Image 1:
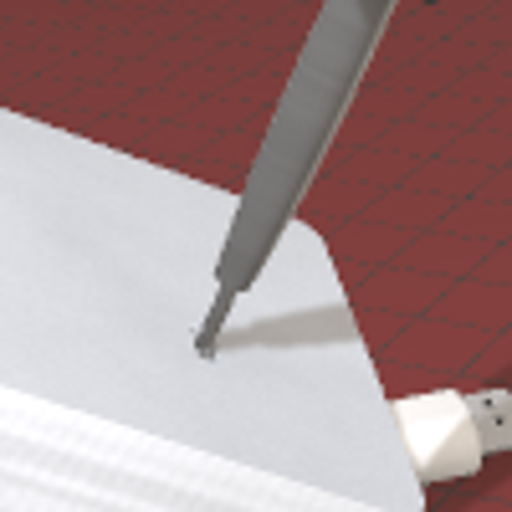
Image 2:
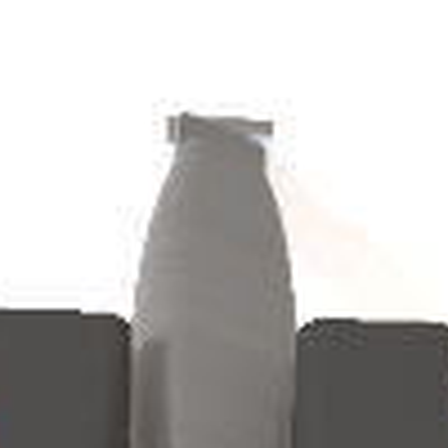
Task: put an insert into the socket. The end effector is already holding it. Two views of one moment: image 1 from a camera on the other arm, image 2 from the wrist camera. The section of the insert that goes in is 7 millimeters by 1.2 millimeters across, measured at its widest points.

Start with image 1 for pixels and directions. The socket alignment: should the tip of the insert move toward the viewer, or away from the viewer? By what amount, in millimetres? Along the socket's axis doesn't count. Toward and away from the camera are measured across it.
0 mm
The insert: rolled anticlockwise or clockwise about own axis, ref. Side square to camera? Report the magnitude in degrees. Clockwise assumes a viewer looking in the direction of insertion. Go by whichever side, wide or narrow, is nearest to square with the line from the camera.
Unclear from this view: probably between 38 degrees clockwise and 0 degrees. I'd look again from closer, or from another side.
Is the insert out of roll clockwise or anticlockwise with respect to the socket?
Clockwise
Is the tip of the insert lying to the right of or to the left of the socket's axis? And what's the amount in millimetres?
0 mm
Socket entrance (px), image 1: (206, 343)
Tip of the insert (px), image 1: (205, 341)
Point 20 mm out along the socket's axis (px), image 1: (278, 185)
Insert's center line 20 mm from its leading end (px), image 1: (278, 183)
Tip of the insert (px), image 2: (220, 132)
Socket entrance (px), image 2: (220, 134)
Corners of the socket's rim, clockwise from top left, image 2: (168, 118), (273, 122), (272, 149), (168, 145)
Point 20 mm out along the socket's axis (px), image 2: (217, 238)
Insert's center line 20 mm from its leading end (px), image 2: (217, 237)
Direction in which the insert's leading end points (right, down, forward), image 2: [0.01, -0.47, 0.88]
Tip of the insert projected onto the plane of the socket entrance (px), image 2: (220, 131)
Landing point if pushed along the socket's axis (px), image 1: (204, 343)
